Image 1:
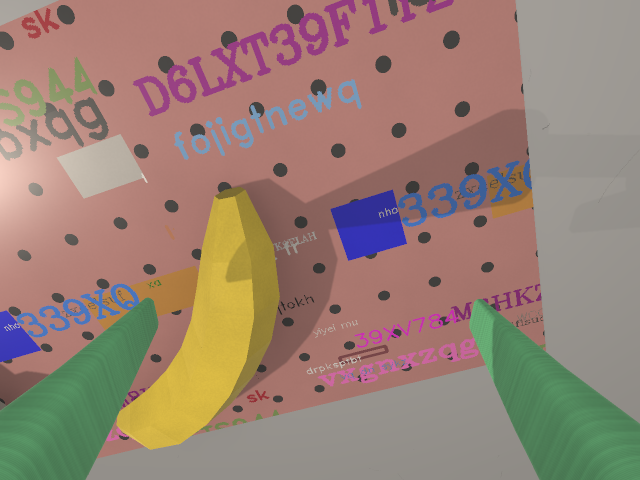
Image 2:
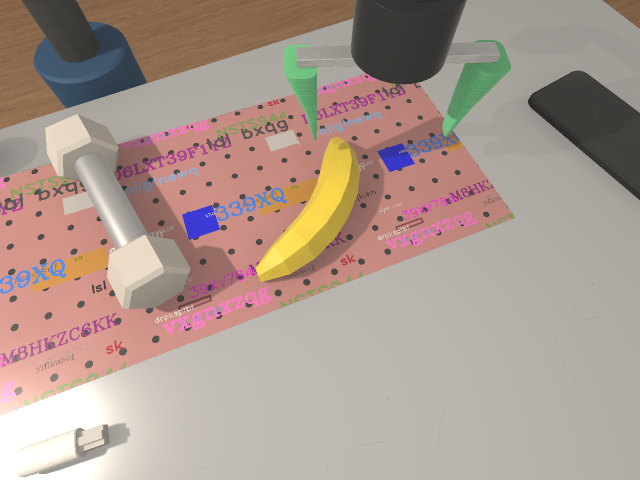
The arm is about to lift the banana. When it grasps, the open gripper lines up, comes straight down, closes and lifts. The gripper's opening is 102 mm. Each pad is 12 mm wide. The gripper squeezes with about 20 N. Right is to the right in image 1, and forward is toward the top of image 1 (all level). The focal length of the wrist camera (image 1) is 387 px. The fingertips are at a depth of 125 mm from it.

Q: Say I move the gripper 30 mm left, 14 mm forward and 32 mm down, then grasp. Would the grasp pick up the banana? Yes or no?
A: No

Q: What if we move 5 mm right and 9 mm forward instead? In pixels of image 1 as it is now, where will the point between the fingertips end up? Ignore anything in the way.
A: (329, 287)

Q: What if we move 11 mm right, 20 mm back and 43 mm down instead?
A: (340, 287)
